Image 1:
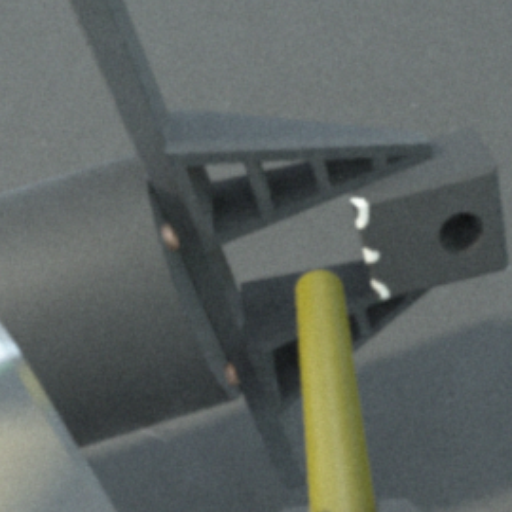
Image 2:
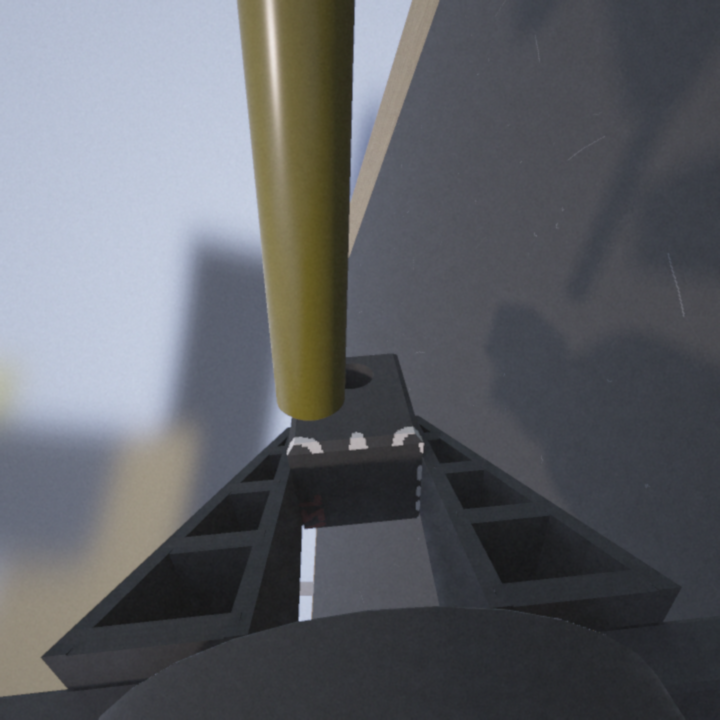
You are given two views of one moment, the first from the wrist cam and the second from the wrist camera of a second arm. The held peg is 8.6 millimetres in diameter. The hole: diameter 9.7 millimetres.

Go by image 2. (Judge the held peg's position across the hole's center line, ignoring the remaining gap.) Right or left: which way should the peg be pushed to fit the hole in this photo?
It should be pushed to the right.
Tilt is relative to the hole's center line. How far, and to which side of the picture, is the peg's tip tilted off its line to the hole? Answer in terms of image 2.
6° to the left
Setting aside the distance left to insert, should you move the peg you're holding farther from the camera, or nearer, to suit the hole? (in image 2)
Farther
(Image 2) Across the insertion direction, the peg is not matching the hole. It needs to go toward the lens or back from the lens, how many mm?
Back from the lens, 29 mm.
